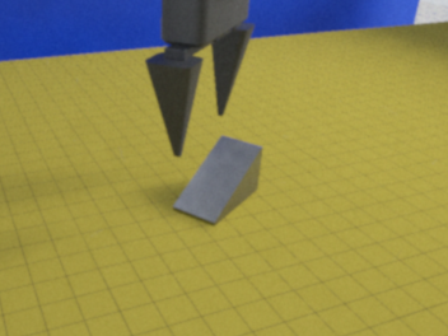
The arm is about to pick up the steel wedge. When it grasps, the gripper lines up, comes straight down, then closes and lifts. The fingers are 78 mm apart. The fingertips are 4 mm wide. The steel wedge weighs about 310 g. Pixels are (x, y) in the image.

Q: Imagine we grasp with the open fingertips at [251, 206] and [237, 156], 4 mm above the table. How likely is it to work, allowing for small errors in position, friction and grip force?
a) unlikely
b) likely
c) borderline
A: a
